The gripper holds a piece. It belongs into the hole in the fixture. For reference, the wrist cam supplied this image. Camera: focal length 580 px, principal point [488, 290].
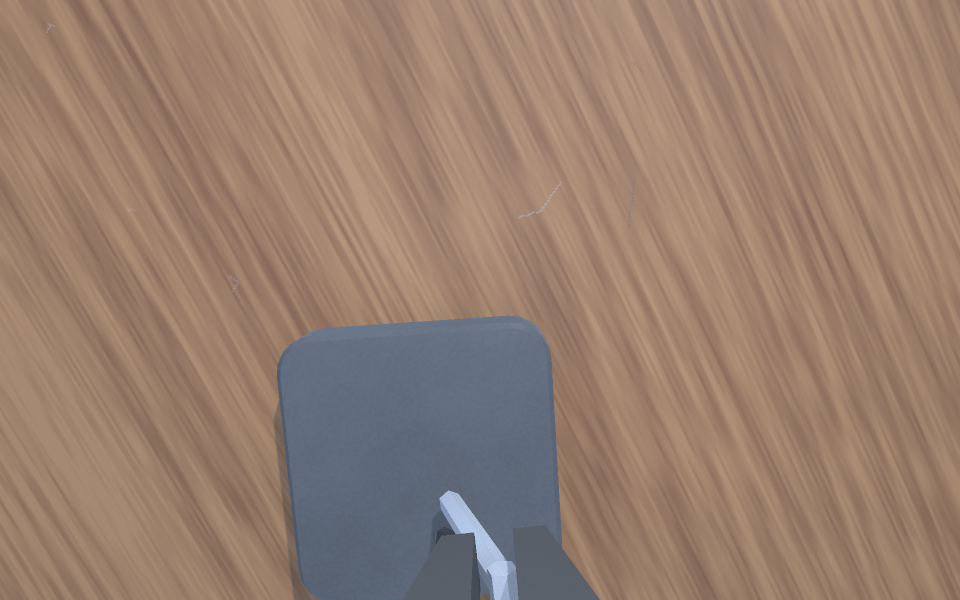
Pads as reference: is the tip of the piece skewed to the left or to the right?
left

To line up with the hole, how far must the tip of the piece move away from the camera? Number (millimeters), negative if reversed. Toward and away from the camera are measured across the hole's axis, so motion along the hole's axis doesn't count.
10

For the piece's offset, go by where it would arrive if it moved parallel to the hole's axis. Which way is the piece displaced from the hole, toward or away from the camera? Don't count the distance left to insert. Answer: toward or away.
toward

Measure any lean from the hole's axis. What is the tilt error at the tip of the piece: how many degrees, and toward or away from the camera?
7° away from the camera

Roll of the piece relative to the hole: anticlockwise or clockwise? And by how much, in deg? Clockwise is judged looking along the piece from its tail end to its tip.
anticlockwise, 2°

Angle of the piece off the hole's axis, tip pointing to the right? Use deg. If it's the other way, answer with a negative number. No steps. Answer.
-17

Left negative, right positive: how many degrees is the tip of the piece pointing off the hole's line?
-17°
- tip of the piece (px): [449, 500]
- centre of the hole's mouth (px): [445, 538]
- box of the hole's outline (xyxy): [434, 527, 456, 549]
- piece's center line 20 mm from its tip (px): [478, 545]
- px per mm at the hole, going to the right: 4.8
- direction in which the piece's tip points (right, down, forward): [-0.31, -0.02, 0.95]
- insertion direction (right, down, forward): [0.00, -0.11, 0.99]
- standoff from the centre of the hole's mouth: 3 mm
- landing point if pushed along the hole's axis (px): [450, 493]
